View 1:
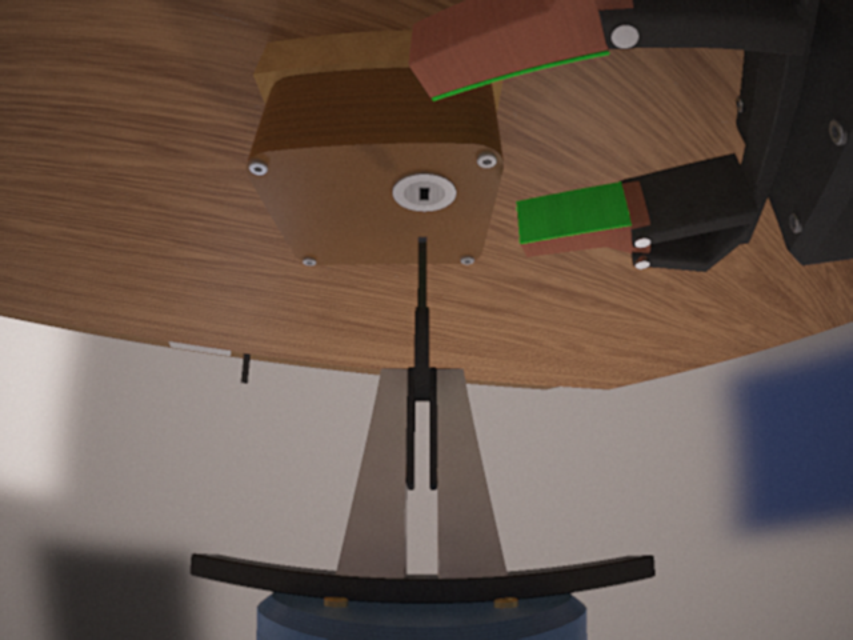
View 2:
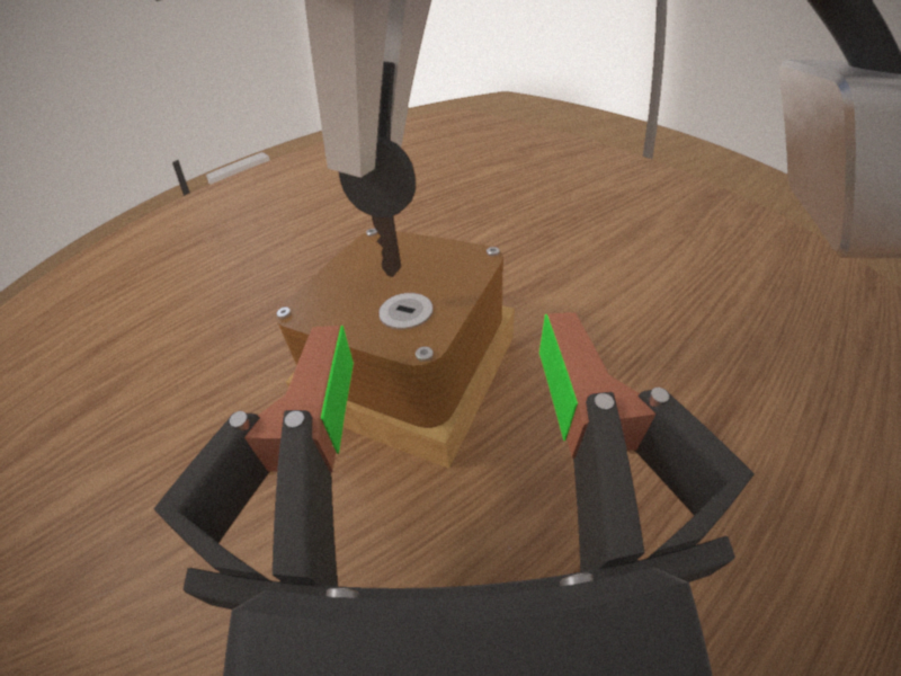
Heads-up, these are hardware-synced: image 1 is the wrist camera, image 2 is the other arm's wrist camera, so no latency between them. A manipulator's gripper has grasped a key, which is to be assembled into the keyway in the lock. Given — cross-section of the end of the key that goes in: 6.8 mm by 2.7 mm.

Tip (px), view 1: (422, 238)
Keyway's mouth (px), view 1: (424, 193)
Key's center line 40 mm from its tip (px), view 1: (422, 372)
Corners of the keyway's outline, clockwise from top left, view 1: (419, 187), (429, 187), (429, 200), (419, 200)
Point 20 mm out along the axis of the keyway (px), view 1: (424, 251)
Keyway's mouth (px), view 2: (405, 309)
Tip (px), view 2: (392, 274)
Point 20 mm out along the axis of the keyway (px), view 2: (397, 262)
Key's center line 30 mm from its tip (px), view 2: (378, 193)
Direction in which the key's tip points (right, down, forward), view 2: [0.06, 0.73, 0.68]
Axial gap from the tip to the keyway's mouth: 14.0 mm
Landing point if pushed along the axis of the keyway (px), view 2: (398, 306)
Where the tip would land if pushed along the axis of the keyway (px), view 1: (423, 200)

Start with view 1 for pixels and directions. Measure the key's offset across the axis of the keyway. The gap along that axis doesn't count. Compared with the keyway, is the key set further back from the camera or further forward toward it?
Further back

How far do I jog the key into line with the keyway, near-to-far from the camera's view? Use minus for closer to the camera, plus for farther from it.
-3.3 mm

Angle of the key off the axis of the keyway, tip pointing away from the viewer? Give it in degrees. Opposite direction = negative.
0.0

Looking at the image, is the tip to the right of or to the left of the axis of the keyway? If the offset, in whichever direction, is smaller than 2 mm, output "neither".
neither
